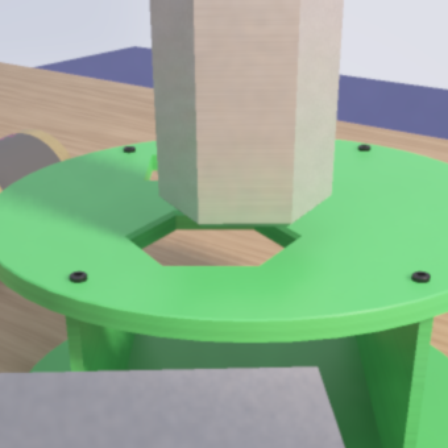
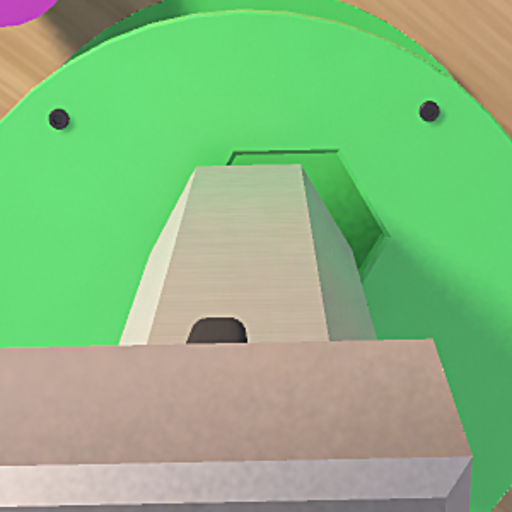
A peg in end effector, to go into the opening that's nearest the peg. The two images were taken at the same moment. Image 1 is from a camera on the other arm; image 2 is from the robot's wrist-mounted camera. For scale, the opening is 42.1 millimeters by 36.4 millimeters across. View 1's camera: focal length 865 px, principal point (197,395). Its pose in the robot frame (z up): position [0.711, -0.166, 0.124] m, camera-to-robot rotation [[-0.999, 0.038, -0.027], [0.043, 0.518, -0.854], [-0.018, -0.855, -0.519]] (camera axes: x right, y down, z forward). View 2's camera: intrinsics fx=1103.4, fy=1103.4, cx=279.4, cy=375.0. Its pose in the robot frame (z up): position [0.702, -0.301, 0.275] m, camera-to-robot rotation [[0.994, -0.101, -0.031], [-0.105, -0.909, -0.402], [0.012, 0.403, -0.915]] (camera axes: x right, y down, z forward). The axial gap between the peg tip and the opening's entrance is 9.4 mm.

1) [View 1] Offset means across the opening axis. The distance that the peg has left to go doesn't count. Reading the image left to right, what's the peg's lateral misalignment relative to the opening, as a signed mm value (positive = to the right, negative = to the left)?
+8 mm
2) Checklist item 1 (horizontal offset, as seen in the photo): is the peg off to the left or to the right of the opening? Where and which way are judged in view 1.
Right
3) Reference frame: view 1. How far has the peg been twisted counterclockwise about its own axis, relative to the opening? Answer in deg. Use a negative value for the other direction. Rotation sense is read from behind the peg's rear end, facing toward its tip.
0
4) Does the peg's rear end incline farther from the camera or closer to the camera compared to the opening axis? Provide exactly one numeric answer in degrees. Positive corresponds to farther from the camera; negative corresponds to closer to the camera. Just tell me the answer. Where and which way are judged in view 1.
-2
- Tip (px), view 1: (244,200)
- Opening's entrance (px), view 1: (212,236)
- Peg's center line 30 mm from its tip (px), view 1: (245,71)
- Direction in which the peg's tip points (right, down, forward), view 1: [0.02, 0.84, 0.54]
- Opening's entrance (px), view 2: (288,239)
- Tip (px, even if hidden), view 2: (251,251)
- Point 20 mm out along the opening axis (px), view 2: (289,268)
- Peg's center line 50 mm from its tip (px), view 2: (248,332)
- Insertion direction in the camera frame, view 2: [-0.01, -0.40, 0.91]
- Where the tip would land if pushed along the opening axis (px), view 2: (251,238)
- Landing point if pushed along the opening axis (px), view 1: (244,236)
